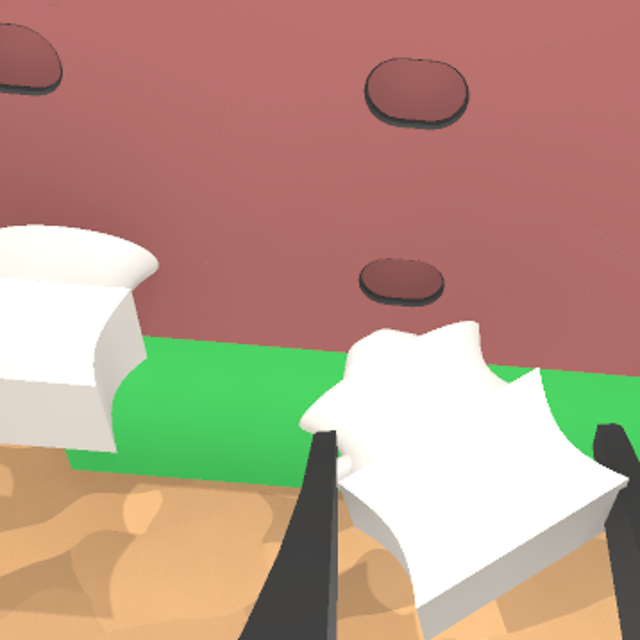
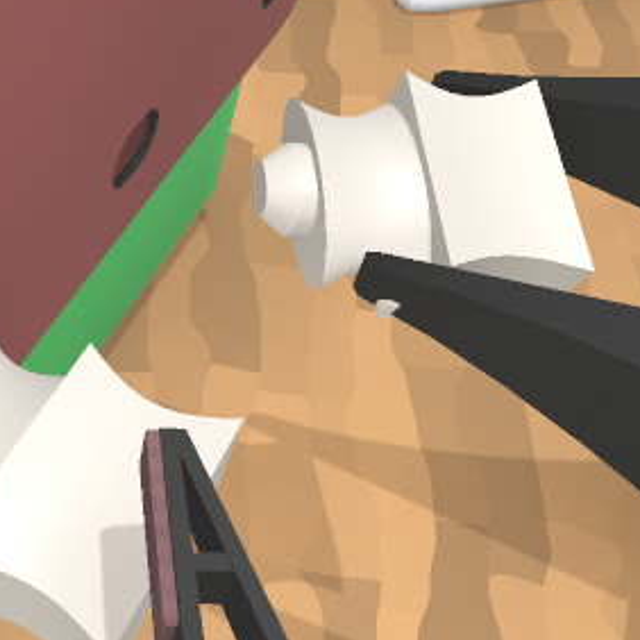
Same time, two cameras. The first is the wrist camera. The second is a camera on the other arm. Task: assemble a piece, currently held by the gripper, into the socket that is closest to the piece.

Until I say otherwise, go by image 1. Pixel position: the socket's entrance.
(401, 283)
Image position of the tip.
(370, 345)
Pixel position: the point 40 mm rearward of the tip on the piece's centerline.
(506, 538)
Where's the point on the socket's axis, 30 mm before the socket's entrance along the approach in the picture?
(391, 407)
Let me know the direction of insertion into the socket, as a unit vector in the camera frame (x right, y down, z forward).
[0.06, -0.78, 0.62]
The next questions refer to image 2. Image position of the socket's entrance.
(136, 148)
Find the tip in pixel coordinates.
(259, 188)
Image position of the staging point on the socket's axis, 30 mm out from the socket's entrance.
(304, 220)
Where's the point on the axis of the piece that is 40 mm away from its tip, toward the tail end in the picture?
(505, 199)
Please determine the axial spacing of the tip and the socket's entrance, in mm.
22.6 mm
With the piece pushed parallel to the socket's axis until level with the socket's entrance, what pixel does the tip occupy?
(128, 133)
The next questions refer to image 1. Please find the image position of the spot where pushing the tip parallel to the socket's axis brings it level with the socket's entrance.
(380, 254)
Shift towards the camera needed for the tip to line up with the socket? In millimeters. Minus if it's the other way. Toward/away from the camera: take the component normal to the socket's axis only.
-6.3
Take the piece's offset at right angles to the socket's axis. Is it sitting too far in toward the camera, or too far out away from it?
Too far in toward the camera
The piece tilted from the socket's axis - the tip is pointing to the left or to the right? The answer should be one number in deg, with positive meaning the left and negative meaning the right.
34
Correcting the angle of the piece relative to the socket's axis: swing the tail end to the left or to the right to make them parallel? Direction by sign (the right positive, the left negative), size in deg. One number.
-34
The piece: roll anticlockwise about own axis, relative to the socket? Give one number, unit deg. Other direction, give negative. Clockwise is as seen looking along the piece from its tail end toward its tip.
11
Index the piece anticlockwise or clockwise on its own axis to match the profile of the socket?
Clockwise
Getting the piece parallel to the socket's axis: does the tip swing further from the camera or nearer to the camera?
Further
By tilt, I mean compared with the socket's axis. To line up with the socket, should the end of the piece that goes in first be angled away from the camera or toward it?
away
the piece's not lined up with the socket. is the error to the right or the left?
to the left
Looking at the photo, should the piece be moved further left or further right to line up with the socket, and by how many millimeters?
Further right, 4.4 mm
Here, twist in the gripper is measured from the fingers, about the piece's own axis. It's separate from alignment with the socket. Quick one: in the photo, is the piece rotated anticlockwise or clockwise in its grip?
It's rotated anticlockwise in its grip.
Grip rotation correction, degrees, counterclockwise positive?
-6°
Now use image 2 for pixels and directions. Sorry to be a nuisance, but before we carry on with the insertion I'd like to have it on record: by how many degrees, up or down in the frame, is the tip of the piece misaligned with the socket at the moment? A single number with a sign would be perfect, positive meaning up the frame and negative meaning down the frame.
-19°
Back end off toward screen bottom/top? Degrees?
Toward screen top, 19°
